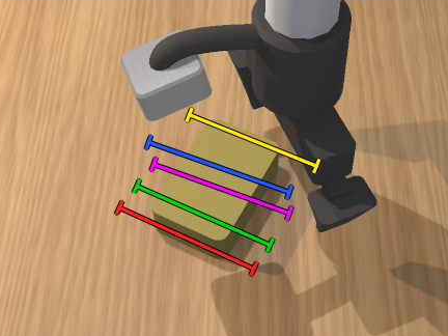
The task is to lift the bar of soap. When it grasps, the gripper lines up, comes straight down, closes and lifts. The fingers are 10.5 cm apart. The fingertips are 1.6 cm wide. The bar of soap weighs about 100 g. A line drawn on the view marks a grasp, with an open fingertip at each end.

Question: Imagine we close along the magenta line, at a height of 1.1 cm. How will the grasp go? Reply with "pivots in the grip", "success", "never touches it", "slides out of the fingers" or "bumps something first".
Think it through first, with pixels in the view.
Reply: Open fingertips: (153, 164) and (289, 213)
Way in: clear.
The fingers overlap it by 1.5 cm from their tips.
Width at the pads: 5.7 cm
Once gripped, the pads press on it head-on.
Weight: about 100 g
Center of mass: (217, 186), 0.1 cm horizontally from the middle of where it's gripped
The pads can hold that.
Answer: success
